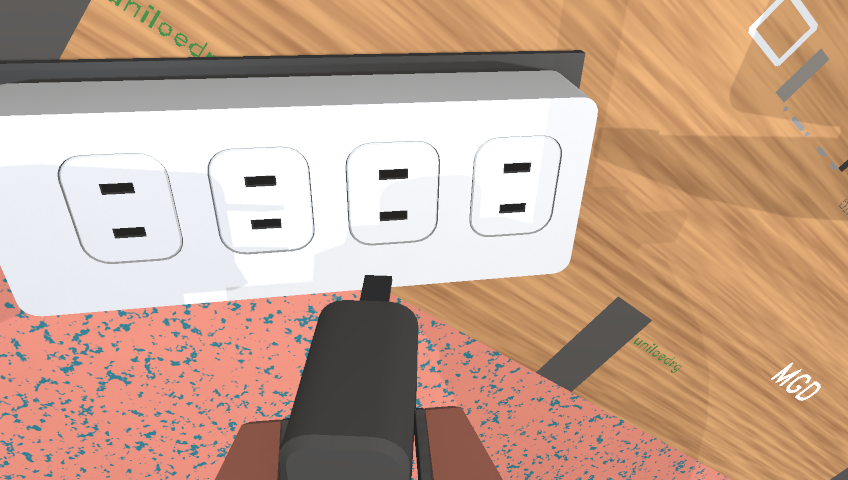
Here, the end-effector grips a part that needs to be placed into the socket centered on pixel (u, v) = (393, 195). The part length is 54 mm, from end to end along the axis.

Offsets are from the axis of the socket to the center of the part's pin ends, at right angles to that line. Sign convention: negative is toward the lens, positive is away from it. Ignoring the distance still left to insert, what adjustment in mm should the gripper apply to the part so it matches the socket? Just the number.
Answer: -10
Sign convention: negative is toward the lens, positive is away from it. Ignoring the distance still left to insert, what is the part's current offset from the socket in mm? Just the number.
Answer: 10
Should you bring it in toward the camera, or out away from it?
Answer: In toward the camera
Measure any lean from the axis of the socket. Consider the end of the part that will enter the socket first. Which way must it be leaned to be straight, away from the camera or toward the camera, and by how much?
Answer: Toward the camera, 2°
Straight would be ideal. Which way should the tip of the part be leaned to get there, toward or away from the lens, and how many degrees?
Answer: Toward the lens, 2°
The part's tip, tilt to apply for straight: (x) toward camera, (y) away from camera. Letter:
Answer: x
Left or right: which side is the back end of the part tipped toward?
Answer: Left
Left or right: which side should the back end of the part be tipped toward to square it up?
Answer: Right
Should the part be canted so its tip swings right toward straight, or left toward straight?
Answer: Left
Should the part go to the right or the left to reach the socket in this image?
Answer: The right
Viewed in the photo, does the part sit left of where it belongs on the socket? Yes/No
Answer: Yes
